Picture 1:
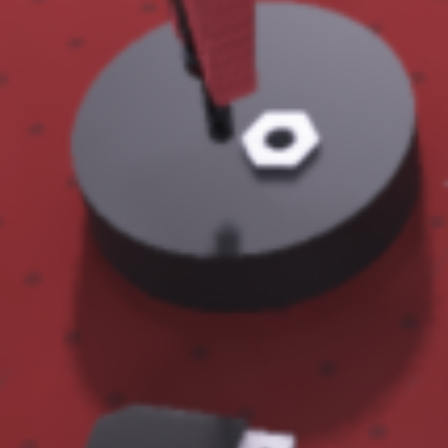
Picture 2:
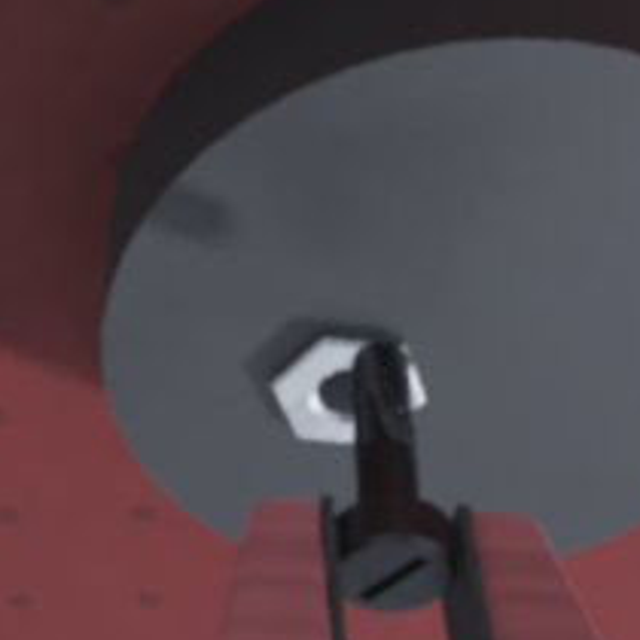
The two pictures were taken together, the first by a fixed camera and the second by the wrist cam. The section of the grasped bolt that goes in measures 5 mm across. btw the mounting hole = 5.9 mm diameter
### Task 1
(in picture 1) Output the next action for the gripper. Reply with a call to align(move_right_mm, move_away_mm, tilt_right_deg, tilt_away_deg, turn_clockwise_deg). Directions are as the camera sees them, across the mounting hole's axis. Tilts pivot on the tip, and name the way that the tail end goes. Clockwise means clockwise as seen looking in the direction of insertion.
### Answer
align(10.2, 2.3, -2, 1, 0)
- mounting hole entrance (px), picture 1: [280, 138]
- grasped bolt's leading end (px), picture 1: [221, 134]
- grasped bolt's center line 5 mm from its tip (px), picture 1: [219, 115]
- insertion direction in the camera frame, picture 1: [0.04, 0.73, 0.68]
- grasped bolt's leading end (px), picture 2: [380, 361]
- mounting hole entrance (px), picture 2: [347, 396]
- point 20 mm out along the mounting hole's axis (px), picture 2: [364, 561]
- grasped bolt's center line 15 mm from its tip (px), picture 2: [387, 496]
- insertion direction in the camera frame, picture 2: [0.05, -0.76, 0.64]
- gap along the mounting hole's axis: 7 mm
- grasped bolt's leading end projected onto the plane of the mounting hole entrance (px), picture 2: [373, 309]
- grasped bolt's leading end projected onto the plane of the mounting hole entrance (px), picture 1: [227, 158]

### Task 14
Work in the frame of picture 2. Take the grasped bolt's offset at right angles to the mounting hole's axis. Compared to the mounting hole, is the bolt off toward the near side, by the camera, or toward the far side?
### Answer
Toward the near side, 10 mm.

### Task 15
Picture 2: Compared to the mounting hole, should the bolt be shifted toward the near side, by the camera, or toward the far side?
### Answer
Toward the far side, 10 mm.

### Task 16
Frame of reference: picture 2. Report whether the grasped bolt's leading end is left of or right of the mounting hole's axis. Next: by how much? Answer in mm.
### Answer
right, 3 mm
